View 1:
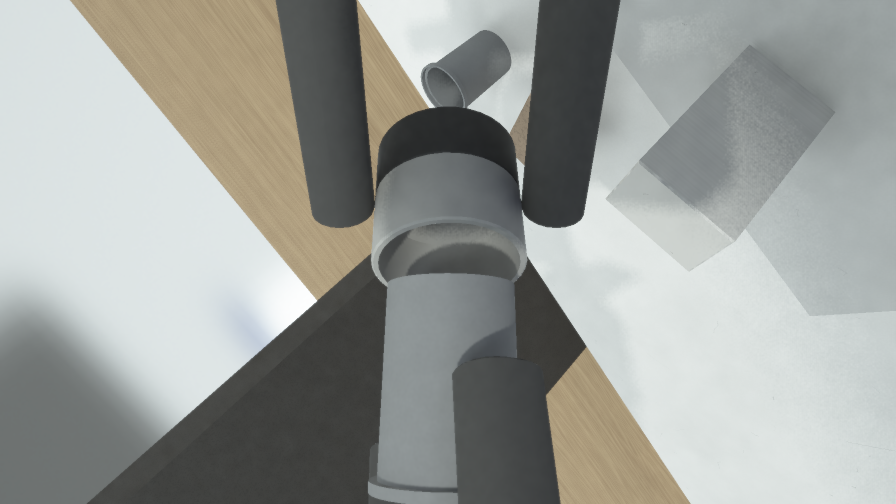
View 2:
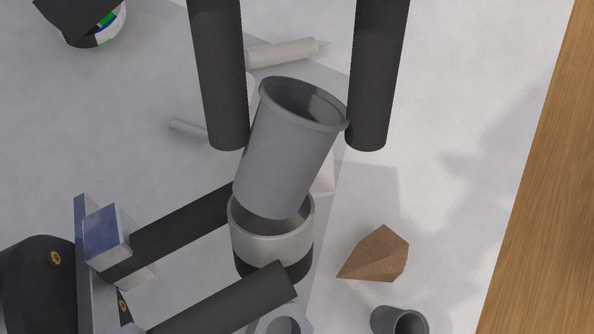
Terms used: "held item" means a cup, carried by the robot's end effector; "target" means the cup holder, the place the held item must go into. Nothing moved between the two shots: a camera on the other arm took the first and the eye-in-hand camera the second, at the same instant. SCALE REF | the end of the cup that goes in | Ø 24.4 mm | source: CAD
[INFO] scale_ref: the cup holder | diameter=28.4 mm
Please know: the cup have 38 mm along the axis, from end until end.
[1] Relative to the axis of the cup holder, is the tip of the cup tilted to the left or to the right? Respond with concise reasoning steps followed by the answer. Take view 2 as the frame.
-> Tip at [266, 194]
30 mm back along its center line: [297, 121]
If it were straight, that would be at [262, 121]
The difference has a component of 36.1 px to the right
At about 3.32 px/mm, that's 36.1 / 3.32 = 10.9 mm
Its back end leans asin(10.9 / 30) = 21° that way, so its tip points to the left
Final answer: Left
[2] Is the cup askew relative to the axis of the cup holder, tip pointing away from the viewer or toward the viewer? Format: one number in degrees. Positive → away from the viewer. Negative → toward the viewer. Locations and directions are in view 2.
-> -6
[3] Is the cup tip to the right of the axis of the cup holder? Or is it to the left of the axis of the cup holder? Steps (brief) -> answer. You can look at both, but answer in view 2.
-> Tip at [266, 194], cup holder at [270, 204]
Gap along the axis ≈ 5.3 mm
Pushed straight in, it lands at [267, 205]
Its miss has a component of 3.5 px to the left
Scale that way ≈ 2.85 px/mm
Offset = 3.5 / 2.85 = 1.2 mm
Final answer: Left
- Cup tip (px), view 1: [450, 285]
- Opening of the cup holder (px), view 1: [449, 265]
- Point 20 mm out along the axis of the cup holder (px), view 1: [451, 358]
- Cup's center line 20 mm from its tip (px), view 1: [450, 391]
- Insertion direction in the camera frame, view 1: [-0.02, -0.82, 0.57]
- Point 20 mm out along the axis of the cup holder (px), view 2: [268, 161]
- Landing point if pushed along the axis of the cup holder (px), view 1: [450, 262]
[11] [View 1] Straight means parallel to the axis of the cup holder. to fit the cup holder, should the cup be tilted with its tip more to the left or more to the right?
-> left
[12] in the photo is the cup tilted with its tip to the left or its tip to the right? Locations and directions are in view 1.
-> right
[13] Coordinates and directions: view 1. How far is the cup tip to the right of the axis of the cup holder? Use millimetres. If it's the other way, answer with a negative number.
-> +0.2
